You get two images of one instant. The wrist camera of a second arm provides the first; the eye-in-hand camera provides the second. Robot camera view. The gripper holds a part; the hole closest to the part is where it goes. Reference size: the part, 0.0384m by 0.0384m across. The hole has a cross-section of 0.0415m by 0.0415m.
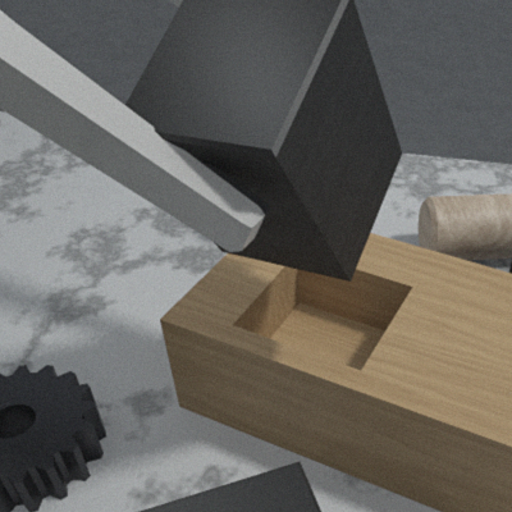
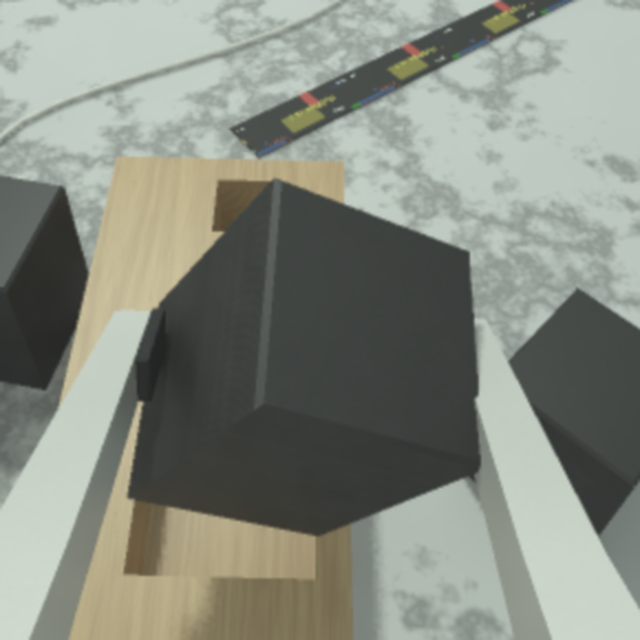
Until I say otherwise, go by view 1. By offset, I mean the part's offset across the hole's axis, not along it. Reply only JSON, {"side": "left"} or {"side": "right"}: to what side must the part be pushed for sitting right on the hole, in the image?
{"side": "right"}
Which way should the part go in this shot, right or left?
It should go right.
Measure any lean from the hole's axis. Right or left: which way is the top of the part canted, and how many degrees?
Left, 19 degrees
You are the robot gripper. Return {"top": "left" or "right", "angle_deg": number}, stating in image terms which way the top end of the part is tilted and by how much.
{"top": "left", "angle_deg": 19}
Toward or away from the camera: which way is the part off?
Toward the camera
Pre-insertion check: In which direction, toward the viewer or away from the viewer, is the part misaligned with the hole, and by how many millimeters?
Toward the viewer, 1.8 mm
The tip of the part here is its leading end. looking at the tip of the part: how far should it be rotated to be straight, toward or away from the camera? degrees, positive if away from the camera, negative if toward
-24°
